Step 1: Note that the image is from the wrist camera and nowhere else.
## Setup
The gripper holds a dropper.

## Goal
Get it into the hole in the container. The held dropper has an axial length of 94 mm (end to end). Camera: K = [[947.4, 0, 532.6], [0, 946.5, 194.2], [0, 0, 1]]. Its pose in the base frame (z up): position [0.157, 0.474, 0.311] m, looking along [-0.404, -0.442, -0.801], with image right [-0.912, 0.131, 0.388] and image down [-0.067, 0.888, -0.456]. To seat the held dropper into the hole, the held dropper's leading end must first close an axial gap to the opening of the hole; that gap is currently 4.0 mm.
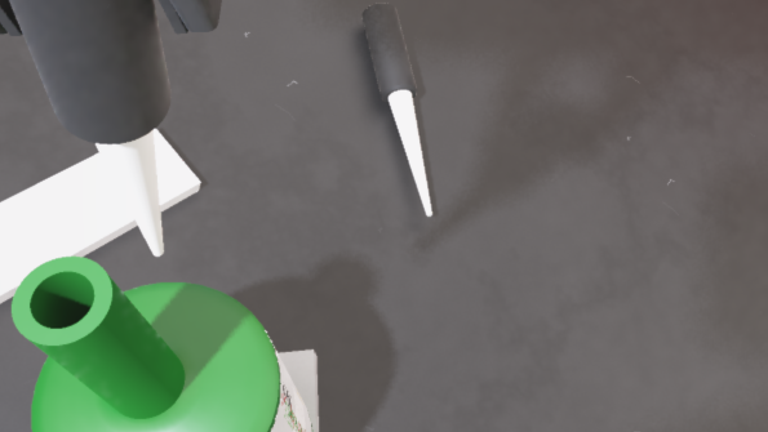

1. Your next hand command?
Tilt the dropper's back end 9 deg left, pivoting on its tip. Shift the dropper 16.5 mm left and 8.3 mm down in the image. Then push it straight in.

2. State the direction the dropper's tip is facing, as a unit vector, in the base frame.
[-0.17, -0.03, -0.99]

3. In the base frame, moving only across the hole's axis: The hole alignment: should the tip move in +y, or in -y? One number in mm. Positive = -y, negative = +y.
-6.1

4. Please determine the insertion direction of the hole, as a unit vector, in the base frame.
[-0.32, 0.00, -0.95]

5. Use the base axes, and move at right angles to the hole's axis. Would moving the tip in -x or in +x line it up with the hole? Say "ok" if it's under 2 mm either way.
+x

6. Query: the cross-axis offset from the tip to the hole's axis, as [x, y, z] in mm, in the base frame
[16.5, 6.1, -5.5]
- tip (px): [158, 251]
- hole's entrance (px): [62, 299]
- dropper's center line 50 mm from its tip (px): [116, 110]
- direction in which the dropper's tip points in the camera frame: [-0.23, 0.44, 0.87]
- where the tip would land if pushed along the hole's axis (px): [164, 260]
